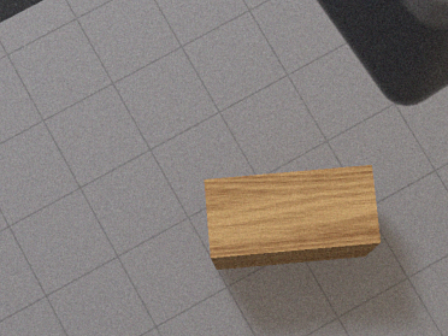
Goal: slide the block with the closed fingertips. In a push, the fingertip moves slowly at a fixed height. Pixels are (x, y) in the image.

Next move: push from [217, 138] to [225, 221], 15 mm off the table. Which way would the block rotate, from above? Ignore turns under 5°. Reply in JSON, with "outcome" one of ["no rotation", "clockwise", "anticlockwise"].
{"outcome": "anticlockwise"}

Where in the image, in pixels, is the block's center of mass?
[289, 220]

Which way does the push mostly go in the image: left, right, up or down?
down
